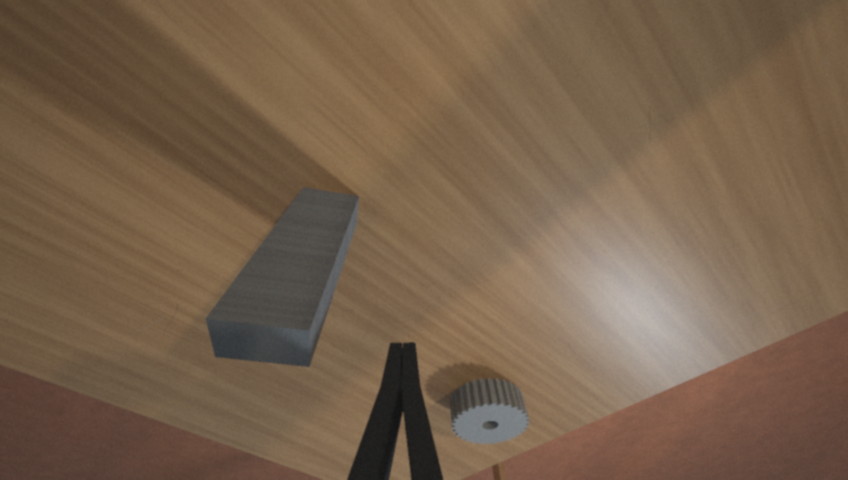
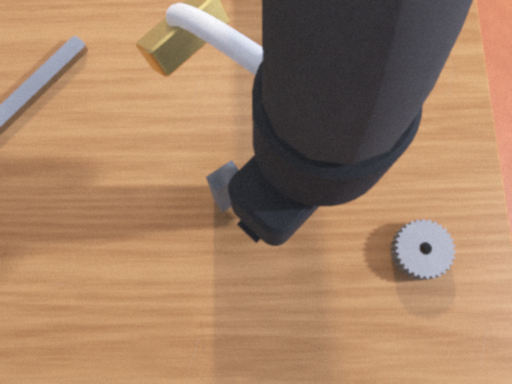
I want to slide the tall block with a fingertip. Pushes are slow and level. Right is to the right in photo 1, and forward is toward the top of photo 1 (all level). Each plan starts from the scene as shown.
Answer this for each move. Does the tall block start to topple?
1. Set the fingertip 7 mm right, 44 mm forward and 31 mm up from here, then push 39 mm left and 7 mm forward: Yes.
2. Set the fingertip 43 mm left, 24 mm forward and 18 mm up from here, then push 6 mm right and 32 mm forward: Yes.
